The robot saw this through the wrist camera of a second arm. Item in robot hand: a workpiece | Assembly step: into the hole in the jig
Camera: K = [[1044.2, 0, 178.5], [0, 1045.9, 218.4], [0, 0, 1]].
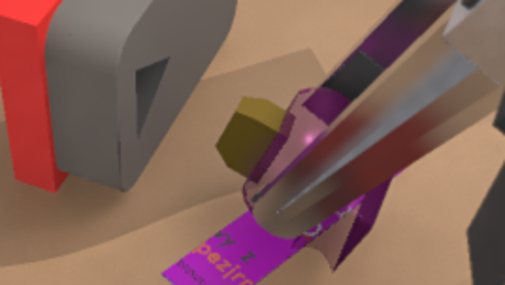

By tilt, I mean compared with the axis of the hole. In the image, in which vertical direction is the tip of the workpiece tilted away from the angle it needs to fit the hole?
Up
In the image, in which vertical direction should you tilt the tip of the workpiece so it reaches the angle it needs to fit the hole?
Down
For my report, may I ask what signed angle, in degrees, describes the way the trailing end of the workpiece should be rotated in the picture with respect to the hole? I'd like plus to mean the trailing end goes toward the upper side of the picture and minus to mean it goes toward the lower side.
+13°
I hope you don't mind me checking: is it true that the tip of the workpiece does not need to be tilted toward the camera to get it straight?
Yes
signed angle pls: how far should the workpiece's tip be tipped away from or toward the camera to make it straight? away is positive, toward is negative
+14°
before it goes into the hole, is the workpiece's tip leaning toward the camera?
yes
